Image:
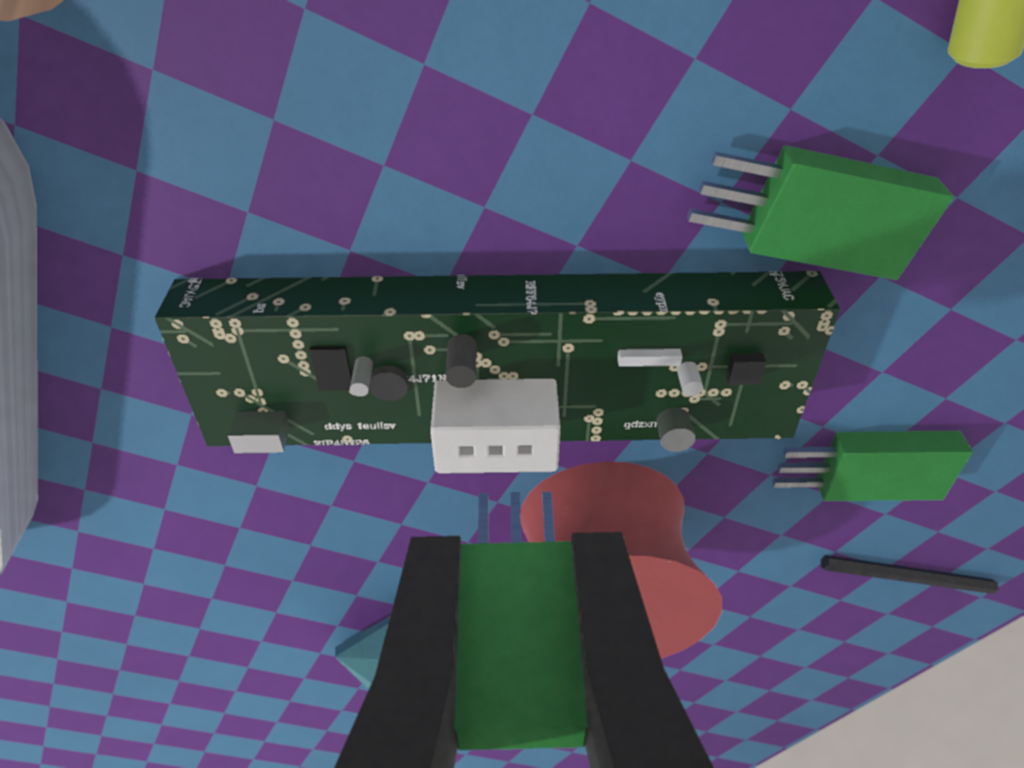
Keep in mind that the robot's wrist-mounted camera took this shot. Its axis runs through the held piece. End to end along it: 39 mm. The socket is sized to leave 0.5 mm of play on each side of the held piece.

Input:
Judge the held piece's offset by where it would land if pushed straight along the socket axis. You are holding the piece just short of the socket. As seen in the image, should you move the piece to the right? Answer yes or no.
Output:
No
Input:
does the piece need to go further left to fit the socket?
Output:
yes
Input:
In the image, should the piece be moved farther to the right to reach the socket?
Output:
No
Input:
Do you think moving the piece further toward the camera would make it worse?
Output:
Yes
